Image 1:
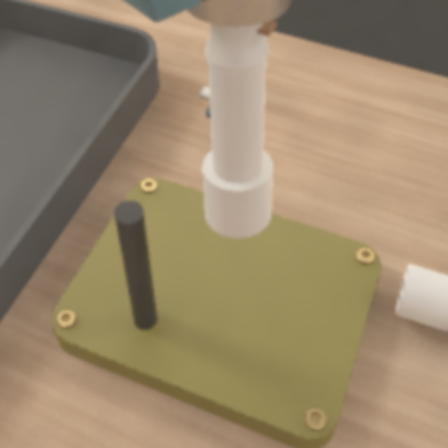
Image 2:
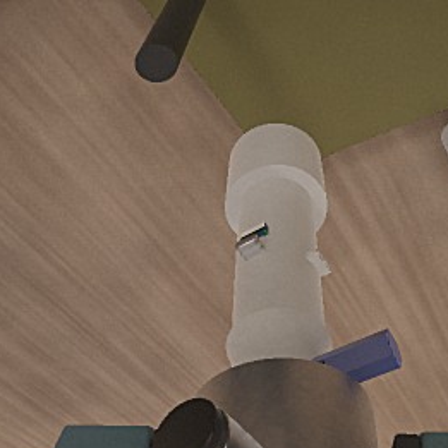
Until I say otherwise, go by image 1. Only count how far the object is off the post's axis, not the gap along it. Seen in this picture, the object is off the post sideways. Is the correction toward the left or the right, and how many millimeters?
Toward the left, 25.2 mm
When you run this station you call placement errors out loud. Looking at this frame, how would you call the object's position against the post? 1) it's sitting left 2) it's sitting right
2
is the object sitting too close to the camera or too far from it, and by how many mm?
too close to the camera, 5.3 mm
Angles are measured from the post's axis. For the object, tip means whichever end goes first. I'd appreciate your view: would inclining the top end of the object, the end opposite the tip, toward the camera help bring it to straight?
Yes
